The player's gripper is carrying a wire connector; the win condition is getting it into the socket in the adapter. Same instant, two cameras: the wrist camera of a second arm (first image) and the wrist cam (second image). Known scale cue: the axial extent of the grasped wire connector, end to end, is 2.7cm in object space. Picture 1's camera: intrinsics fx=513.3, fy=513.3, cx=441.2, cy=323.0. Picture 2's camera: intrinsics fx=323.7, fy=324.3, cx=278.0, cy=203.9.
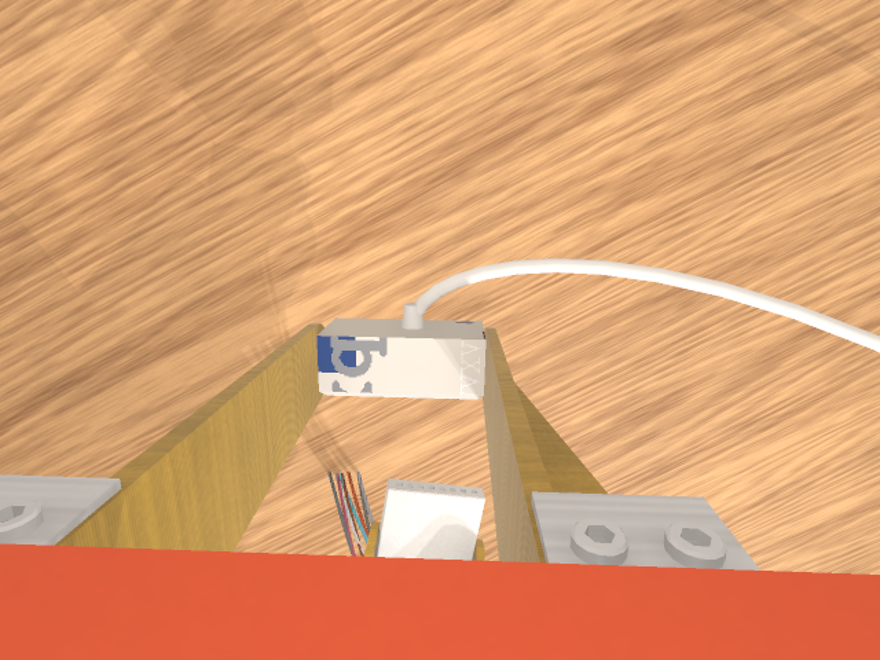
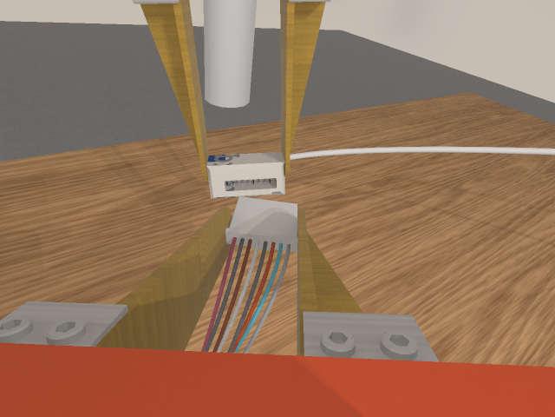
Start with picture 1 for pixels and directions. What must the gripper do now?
Tilt the wire connector's rear end 9 degrees to the right, pivoting on its leading end. Turn it 7 degrees anticlockwise, as seen from its rear end. Move the wire connector 6.9 mm to the left and 4.3 mm further from the camera. Then slide it straight in.
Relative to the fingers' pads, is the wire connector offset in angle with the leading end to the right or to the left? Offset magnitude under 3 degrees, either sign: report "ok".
ok
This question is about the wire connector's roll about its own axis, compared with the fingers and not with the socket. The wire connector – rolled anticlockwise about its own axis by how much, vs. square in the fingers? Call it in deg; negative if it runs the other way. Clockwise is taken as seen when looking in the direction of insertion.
-7
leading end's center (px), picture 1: (436, 488)
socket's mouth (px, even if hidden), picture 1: (412, 384)
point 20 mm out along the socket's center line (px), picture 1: (412, 451)
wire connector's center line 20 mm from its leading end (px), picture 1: (424, 550)
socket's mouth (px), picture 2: (250, 184)
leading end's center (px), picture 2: (267, 204)
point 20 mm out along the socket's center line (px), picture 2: (252, 203)
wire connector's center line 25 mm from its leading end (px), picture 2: (262, 238)
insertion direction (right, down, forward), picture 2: [-0.10, -0.51, 0.85]
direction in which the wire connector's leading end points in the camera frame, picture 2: [0.06, -0.52, 0.85]
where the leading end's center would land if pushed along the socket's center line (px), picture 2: (263, 177)
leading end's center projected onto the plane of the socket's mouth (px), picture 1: (438, 390)
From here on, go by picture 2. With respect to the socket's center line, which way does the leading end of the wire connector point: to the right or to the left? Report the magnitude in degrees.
right, 9 degrees
